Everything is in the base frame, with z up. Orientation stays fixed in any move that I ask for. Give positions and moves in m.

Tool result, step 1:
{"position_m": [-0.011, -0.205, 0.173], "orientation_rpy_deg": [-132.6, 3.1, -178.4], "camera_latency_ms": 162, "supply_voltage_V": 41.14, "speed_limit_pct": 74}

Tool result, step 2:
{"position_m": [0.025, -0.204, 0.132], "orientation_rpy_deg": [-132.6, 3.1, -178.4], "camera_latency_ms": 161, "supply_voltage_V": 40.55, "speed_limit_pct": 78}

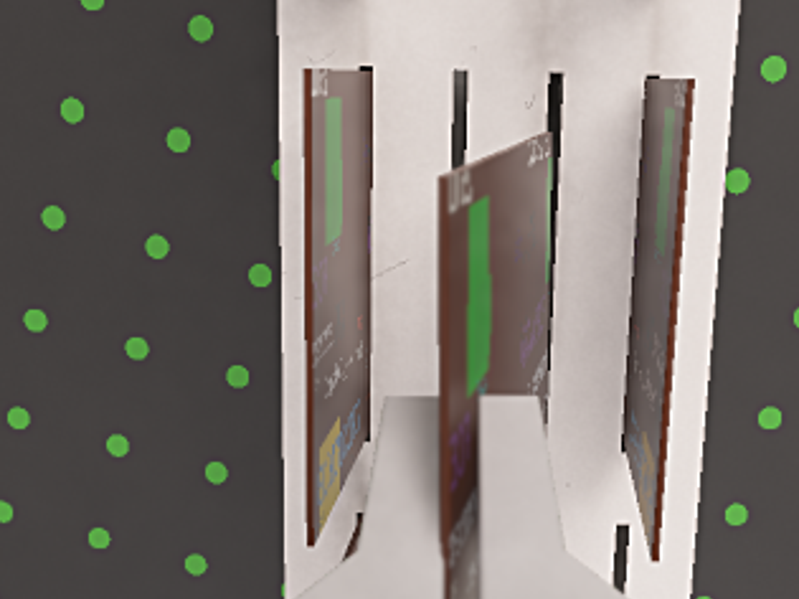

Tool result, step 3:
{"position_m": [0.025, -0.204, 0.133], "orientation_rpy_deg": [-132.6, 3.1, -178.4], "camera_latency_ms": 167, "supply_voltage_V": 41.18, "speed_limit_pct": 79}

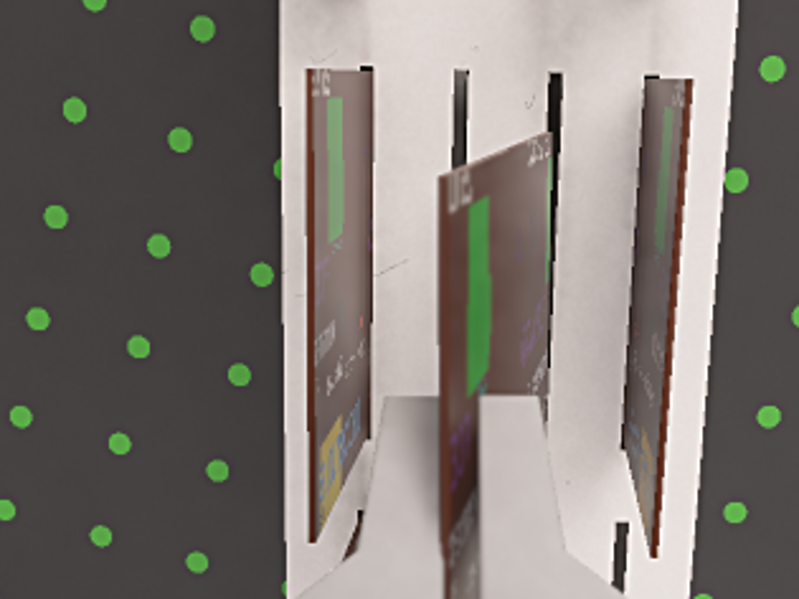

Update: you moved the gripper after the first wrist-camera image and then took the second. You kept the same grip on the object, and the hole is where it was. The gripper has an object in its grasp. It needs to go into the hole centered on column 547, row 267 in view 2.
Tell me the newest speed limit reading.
79%

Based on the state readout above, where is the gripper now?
[0.025, -0.204, 0.133]
